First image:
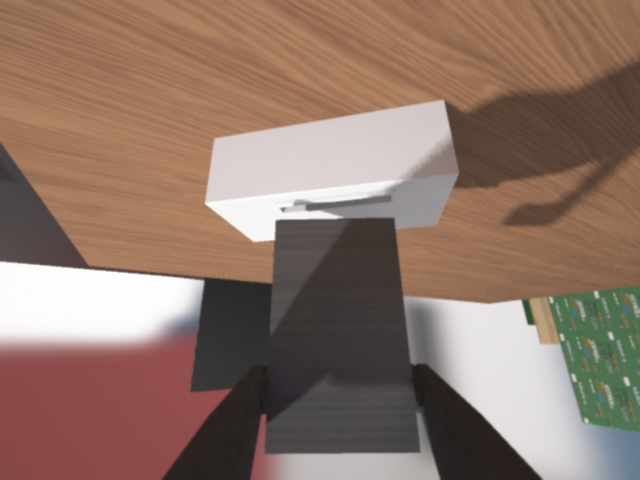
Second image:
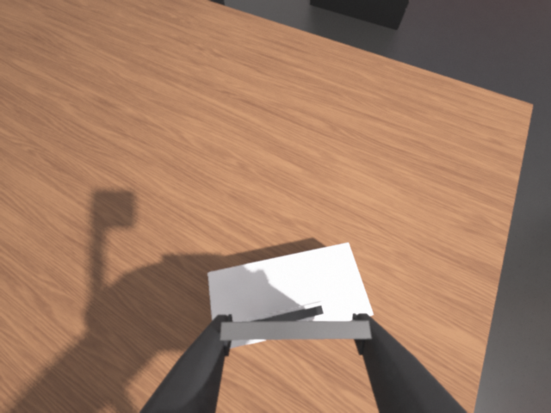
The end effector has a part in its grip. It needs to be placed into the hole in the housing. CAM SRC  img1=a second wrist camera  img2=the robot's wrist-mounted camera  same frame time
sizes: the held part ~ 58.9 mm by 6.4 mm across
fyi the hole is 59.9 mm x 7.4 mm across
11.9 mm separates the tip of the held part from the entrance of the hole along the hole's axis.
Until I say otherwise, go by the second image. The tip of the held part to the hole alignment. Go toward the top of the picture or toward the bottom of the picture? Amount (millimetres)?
5.6 mm up
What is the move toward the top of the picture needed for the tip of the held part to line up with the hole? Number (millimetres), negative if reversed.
5.6
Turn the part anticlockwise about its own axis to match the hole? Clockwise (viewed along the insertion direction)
Yes
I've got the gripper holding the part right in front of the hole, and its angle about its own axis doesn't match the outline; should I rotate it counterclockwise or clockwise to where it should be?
Rotate it 11° counterclockwise.
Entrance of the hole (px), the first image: (333, 204)
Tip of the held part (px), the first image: (334, 220)
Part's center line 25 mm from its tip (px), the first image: (336, 268)
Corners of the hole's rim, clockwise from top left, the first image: (278, 207), (391, 195), (390, 201), (283, 213)
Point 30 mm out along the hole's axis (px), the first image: (335, 258)
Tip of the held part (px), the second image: (288, 325)
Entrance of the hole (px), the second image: (287, 317)
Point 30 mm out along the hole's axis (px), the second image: (288, 317)
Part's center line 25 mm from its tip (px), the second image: (289, 326)
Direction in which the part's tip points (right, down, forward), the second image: [0.02, 0.42, 0.91]
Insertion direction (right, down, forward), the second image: [0.02, 0.42, 0.91]
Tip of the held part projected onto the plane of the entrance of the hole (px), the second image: (287, 325)
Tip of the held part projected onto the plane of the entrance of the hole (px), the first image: (333, 199)
